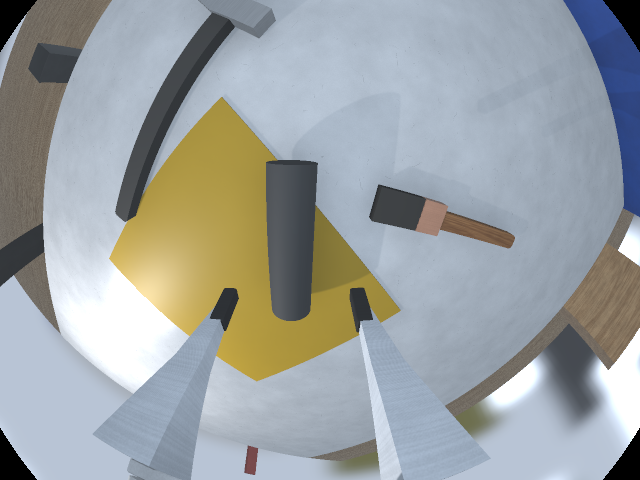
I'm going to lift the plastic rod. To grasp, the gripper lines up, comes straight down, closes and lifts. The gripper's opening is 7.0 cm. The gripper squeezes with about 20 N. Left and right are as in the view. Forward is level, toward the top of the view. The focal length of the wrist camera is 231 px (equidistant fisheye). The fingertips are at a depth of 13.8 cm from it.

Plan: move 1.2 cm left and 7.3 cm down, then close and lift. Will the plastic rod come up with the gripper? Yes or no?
Yes
